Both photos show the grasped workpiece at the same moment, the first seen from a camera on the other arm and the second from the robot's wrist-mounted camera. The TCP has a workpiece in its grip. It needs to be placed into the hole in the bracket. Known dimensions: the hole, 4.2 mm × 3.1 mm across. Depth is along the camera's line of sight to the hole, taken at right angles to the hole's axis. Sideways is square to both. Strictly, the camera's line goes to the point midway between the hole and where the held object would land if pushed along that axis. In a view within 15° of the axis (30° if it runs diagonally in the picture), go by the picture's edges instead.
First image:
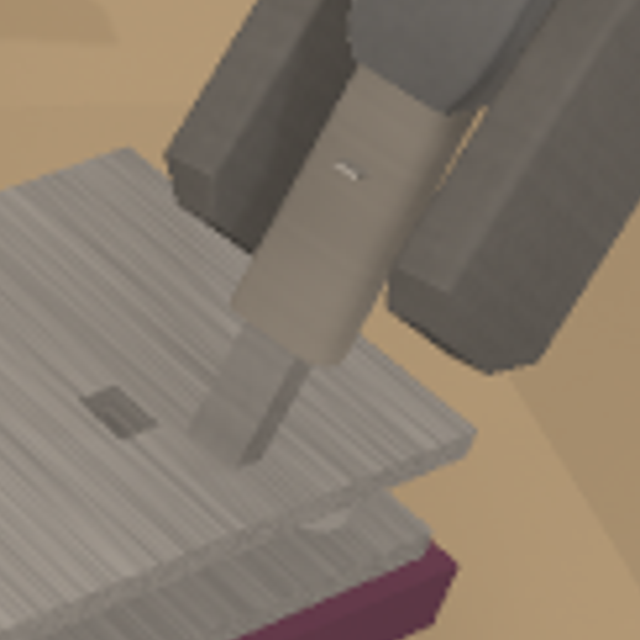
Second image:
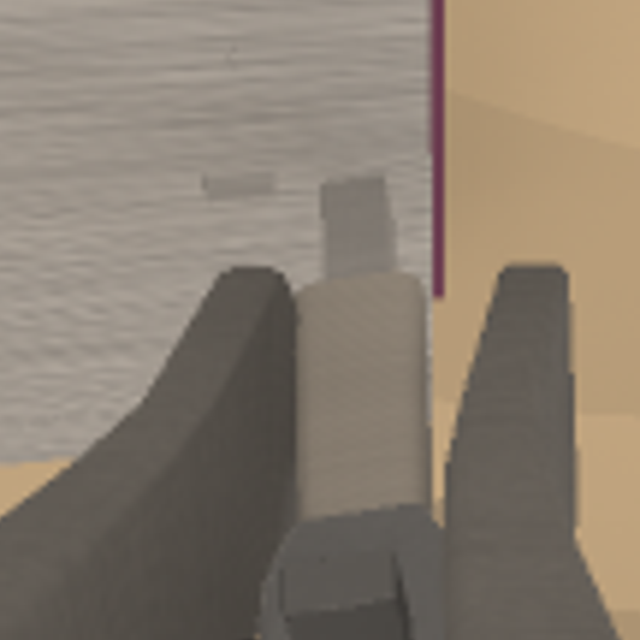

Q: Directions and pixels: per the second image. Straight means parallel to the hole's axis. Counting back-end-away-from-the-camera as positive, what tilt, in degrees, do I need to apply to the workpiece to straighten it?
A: 15 degrees

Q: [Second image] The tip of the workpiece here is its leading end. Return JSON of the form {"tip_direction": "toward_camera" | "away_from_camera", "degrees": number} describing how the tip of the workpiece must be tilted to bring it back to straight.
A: {"tip_direction": "toward_camera", "degrees": 15}

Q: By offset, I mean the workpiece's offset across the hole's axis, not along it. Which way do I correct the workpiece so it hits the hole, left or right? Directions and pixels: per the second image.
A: left

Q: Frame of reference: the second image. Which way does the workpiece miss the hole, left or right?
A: right

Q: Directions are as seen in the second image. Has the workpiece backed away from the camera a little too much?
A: No

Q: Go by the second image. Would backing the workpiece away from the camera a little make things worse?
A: No

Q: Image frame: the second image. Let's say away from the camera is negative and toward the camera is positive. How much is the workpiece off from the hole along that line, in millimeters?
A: +1.7 mm
